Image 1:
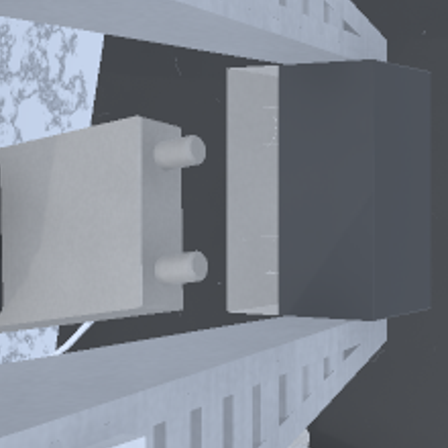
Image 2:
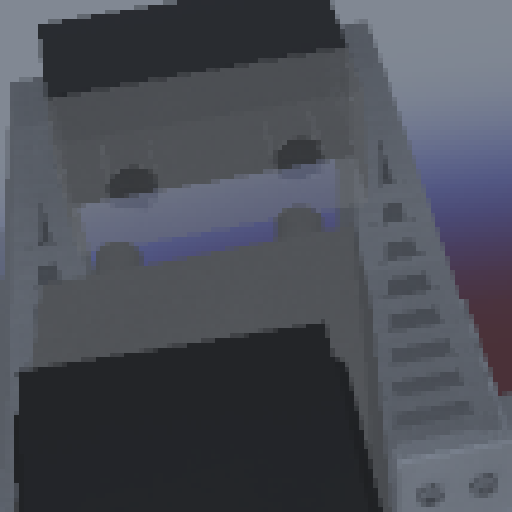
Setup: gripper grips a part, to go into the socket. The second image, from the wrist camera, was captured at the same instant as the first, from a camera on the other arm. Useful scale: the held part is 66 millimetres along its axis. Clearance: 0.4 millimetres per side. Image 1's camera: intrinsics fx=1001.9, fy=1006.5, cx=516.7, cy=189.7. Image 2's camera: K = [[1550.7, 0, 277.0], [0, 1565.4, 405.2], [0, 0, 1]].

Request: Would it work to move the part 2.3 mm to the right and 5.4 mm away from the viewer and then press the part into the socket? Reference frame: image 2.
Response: Not yet. Swing the part's tail end 8.3° to the right, pivoting on its tip. Twist it 8.0° clockwise, as seen from its tail end. Then make that move, and slide it straight in.

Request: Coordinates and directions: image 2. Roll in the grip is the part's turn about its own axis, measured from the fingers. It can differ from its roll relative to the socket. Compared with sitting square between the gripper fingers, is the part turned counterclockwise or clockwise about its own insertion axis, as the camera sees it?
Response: Counterclockwise

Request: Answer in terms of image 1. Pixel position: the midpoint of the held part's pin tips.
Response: (199, 206)

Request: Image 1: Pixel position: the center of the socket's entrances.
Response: (262, 190)

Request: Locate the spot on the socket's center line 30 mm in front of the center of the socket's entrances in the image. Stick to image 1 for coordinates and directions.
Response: (109, 190)

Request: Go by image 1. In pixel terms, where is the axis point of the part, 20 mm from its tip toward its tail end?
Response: (105, 223)

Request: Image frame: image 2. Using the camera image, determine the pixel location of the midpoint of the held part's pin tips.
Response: (208, 237)

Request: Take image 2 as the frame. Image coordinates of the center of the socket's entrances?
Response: (216, 175)

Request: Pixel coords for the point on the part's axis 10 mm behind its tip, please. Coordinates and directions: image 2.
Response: (207, 305)

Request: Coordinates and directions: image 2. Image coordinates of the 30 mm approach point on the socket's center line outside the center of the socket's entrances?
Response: (259, 362)

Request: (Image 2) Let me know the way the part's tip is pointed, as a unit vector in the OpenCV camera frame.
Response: [-0.02, -0.72, 0.69]

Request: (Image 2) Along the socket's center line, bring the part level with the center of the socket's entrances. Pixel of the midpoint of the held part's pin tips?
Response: (187, 140)

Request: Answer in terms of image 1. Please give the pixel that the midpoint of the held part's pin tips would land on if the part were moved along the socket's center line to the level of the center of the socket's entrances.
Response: (284, 207)
